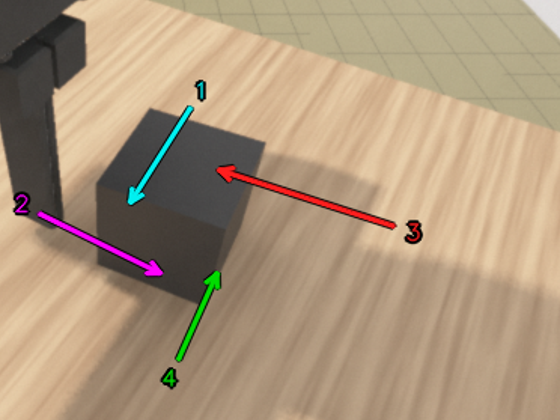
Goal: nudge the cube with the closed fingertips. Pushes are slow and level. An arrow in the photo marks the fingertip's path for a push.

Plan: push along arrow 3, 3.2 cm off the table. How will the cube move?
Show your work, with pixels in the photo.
The push goes from (393, 225) to (219, 170).
In the photo, it goes mostly left.
The center of mass is at (177, 206). Projected to the push's height, it's at (180, 184).
The push's line passes above the center of mass.
Pushing left, above the center of mass, turns it counterclockwise.
Answer: It slides, and turns counterclockwise by about 25° (seen from above).
